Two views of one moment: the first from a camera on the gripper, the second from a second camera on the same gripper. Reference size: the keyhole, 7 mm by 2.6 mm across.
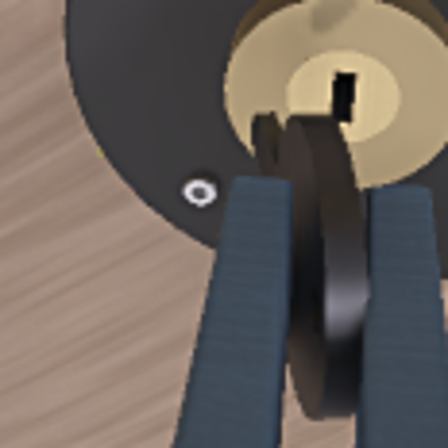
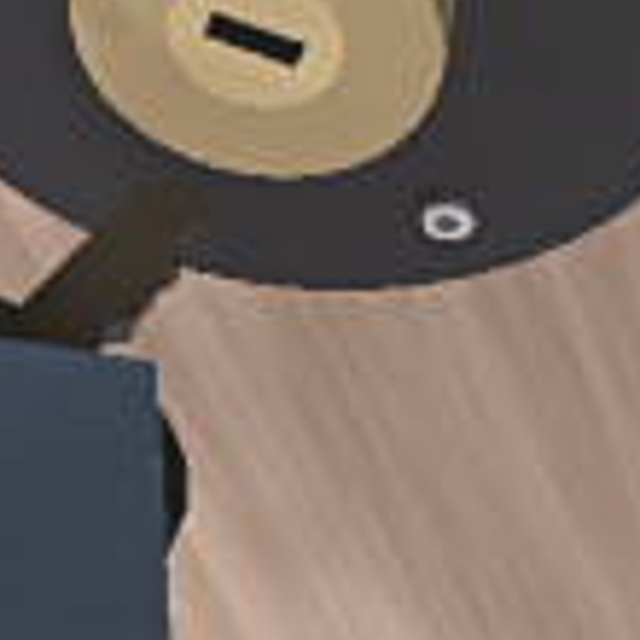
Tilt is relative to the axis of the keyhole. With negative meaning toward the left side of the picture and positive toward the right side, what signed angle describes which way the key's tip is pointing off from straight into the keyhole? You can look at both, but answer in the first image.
-11°

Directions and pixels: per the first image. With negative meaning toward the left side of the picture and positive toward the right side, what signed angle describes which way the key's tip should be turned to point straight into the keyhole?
+11°

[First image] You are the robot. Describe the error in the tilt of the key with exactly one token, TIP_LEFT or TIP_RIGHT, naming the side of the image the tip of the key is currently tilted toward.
TIP_LEFT

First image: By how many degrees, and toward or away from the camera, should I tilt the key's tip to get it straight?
15 degrees, toward the camera.

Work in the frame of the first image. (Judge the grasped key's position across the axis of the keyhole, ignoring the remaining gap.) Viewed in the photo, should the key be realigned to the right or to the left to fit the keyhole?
Right

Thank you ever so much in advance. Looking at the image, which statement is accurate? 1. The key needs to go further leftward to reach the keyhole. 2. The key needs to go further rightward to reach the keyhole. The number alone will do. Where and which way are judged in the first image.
2
